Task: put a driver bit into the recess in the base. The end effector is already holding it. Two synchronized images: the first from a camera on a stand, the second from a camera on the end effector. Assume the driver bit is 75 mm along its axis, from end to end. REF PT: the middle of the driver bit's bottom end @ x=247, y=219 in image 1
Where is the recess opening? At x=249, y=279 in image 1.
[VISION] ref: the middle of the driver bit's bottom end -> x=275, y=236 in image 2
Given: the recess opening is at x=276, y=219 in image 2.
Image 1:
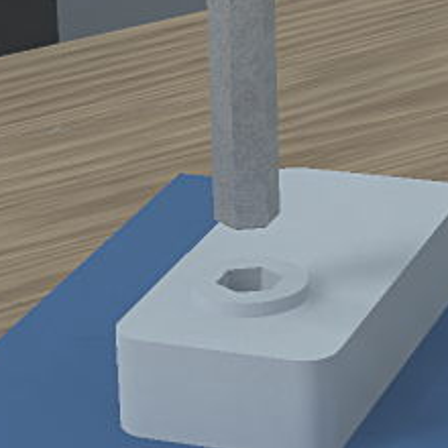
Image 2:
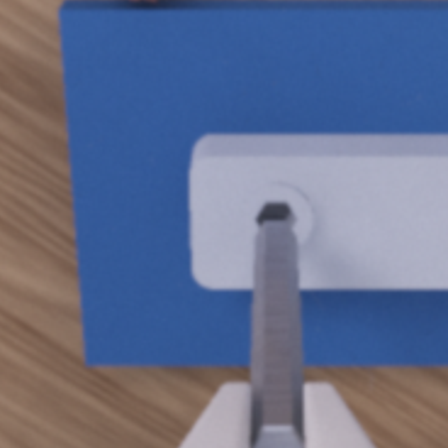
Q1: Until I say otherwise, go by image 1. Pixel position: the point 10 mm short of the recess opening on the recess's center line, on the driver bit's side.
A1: x=246, y=207
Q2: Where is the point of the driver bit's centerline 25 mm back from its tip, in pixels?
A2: x=242, y=32
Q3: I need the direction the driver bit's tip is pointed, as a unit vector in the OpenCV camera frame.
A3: [0.04, 0.94, 0.34]
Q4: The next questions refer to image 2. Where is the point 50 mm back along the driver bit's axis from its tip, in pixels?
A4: x=277, y=362
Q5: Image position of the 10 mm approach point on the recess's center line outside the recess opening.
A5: x=276, y=239
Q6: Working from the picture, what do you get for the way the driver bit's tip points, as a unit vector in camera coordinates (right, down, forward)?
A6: [0.00, -0.45, 0.89]
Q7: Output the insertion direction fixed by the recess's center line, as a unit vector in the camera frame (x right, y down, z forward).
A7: [0.00, -0.45, 0.90]
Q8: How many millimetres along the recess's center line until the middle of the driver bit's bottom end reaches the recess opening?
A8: 8 mm
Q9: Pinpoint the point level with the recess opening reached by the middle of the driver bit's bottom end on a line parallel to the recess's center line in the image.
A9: x=275, y=219
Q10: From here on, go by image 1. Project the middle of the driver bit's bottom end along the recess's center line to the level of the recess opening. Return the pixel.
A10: x=249, y=279
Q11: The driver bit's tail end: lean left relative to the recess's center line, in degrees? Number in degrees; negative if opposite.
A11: -0.4
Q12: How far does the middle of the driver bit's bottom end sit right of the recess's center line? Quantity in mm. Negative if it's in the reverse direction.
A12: 0
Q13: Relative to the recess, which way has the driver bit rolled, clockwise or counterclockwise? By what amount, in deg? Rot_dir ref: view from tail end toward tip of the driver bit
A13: 0.0°
